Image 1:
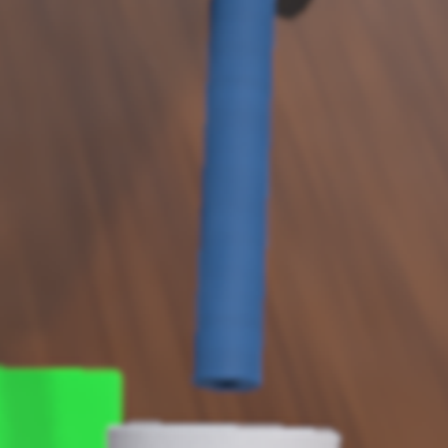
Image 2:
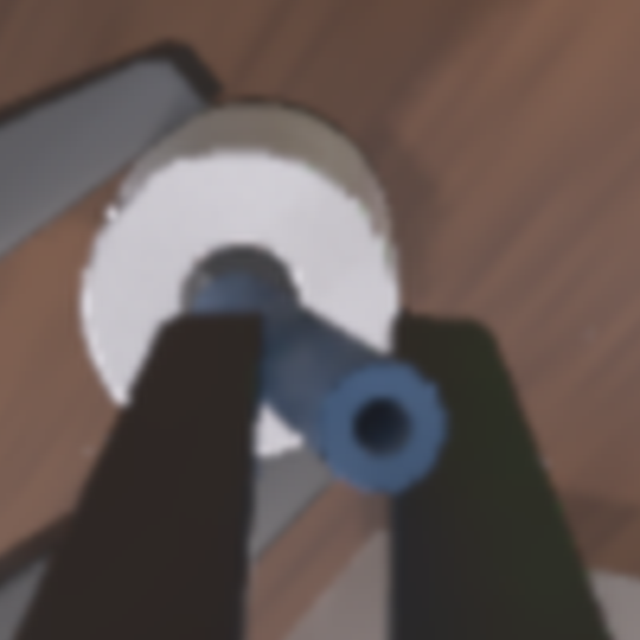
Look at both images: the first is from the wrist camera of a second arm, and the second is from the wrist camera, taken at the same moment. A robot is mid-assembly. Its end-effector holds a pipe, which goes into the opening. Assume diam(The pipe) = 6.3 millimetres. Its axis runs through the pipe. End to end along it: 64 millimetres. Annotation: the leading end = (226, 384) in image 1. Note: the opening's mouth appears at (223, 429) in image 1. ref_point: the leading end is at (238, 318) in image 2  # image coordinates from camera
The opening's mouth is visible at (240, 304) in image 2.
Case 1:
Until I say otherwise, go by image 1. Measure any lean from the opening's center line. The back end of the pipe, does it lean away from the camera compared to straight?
Yes

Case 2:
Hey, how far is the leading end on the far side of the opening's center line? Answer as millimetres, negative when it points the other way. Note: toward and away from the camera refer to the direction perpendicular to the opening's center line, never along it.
-0.1
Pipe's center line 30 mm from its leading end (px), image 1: (239, 83)
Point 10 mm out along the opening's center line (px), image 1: (227, 323)
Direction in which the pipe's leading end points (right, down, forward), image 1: [-0.02, 0.98, -0.20]
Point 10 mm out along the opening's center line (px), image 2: (235, 331)
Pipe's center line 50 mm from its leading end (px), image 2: (342, 397)
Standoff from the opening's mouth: 4.2 mm
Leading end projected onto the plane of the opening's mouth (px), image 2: (240, 307)
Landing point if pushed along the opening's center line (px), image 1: (225, 429)

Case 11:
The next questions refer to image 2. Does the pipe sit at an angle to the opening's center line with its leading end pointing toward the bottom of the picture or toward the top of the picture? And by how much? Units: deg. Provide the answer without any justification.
Down, 6°
